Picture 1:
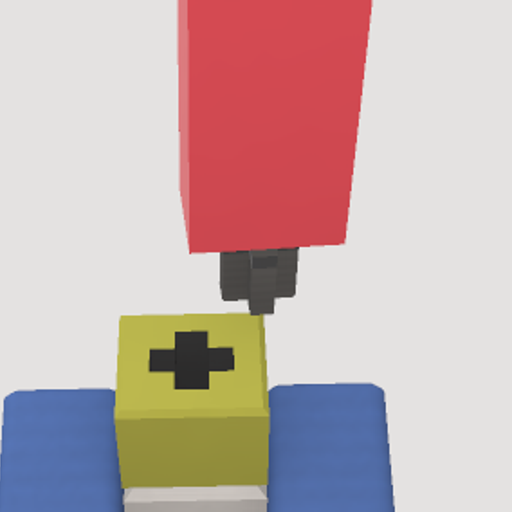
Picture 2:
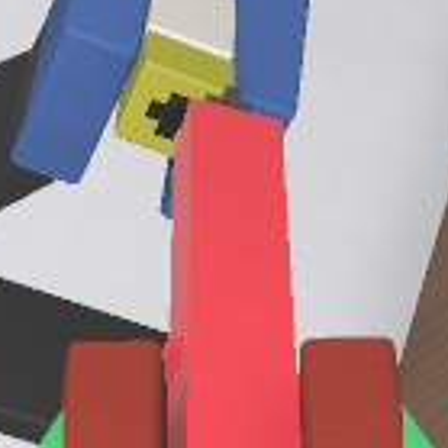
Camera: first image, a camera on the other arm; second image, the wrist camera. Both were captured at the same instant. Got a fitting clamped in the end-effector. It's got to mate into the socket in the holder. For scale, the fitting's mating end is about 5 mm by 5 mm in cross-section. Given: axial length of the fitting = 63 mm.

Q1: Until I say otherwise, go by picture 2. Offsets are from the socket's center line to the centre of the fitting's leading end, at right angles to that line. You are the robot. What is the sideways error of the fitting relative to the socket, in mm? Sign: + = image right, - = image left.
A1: +6 mm
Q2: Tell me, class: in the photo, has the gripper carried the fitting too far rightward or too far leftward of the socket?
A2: It has carried it too far rightward.
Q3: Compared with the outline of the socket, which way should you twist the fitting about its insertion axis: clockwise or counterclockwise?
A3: Twist it clockwise.
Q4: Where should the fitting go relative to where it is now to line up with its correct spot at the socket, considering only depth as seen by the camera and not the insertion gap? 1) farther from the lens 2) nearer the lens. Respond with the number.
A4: 1
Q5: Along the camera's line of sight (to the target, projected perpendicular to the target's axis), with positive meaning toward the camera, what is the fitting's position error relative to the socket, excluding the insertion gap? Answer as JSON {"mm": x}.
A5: {"mm": 3}
